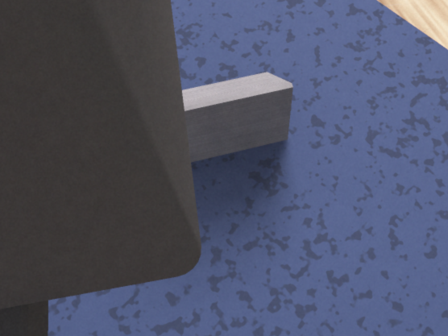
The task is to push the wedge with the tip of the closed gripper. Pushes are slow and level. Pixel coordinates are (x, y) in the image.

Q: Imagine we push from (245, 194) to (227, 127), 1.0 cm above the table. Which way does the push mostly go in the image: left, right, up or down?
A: up

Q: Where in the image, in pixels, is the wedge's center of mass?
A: (222, 111)

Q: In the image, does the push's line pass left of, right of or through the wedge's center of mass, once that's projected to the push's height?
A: Through it

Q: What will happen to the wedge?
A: It slides along with almost no turn.
